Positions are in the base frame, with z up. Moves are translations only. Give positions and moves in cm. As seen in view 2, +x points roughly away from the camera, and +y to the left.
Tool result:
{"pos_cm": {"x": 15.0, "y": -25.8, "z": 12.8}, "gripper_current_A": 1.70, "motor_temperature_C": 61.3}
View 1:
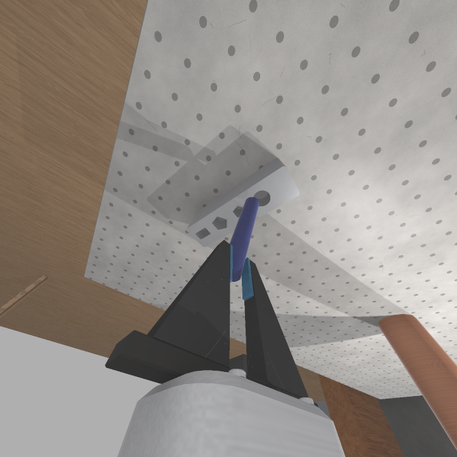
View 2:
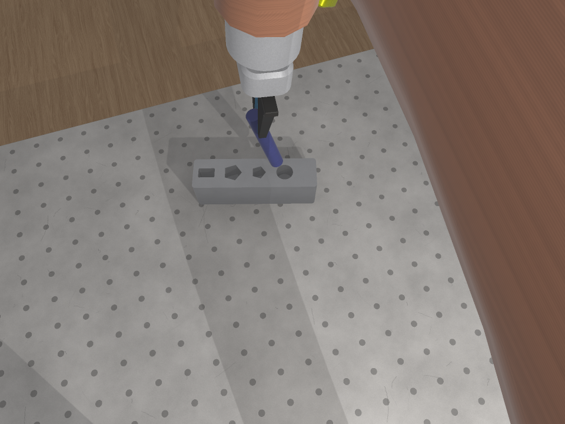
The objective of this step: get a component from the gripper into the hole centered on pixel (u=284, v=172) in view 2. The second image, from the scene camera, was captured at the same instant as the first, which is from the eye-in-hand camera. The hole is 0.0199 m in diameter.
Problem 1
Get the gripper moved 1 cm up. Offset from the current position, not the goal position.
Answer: {"x": 0.0, "y": 0.0, "z": 1.0}
